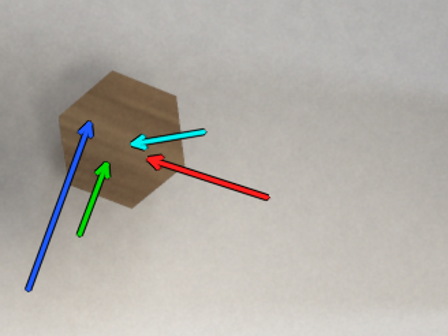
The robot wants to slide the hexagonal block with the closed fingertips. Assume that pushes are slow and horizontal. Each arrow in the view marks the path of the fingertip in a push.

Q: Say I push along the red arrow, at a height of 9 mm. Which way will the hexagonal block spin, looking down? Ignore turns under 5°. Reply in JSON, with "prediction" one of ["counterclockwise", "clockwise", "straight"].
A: {"prediction": "straight"}
